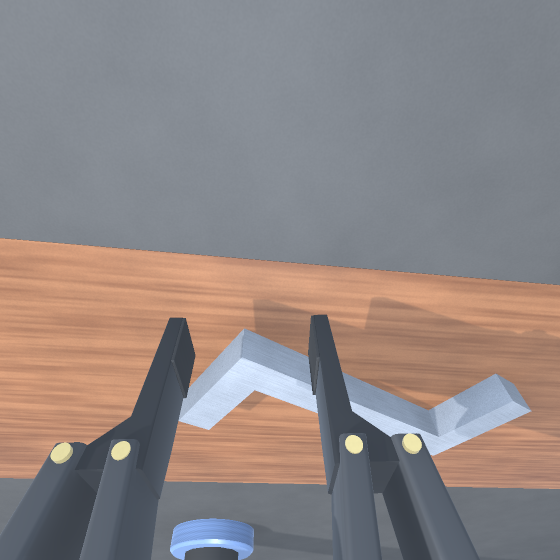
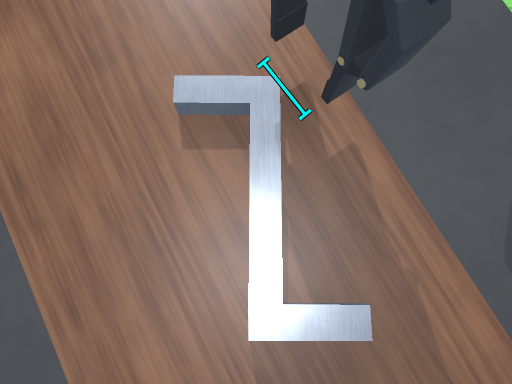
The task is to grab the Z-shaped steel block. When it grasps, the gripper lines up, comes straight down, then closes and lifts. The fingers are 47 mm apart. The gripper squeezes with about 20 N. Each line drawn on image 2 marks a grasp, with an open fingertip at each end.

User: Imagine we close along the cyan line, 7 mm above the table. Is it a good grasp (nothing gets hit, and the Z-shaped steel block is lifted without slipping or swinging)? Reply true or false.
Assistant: false
